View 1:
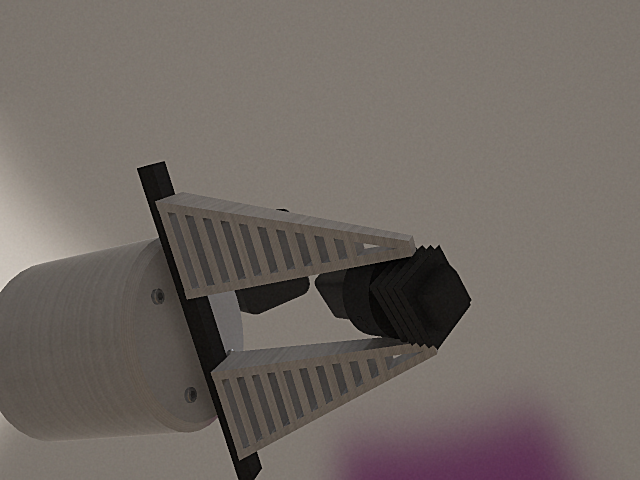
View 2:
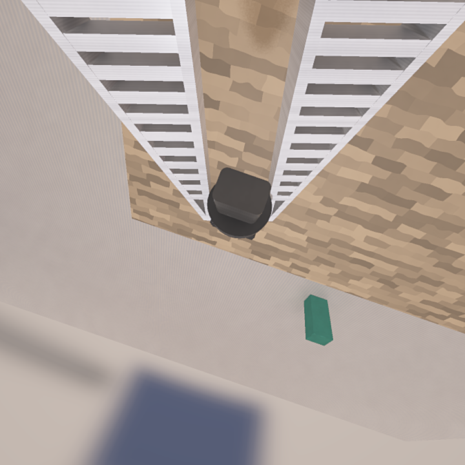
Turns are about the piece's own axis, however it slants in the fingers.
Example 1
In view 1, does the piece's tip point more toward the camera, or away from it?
toward

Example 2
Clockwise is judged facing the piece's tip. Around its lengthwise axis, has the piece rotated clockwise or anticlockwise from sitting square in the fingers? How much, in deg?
anticlockwise, 19 degrees
